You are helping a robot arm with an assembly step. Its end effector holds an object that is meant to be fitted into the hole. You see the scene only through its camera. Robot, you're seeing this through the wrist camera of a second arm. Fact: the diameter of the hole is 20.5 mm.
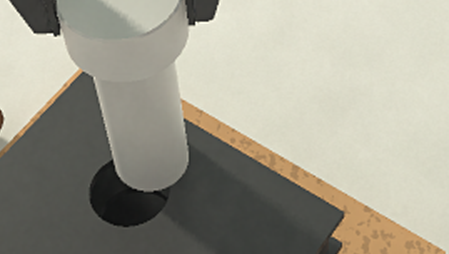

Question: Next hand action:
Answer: Shift the object 7 mm left and 8 mm towards the camera. Then slide it straight in.
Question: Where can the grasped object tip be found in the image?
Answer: (151, 158)
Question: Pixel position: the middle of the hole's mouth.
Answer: (129, 190)
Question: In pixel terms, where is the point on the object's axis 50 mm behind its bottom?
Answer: (129, 41)
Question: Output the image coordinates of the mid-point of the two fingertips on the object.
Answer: (124, 11)
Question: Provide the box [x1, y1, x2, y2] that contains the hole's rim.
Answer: [88, 155, 170, 226]
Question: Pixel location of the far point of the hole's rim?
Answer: (122, 156)
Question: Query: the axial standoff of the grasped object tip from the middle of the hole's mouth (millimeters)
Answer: 0 mm
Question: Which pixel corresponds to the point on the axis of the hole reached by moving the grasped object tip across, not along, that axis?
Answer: (129, 189)
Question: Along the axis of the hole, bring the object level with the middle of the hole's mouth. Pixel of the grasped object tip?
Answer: (151, 158)
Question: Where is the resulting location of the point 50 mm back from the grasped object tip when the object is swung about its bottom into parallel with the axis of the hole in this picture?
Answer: (129, 41)
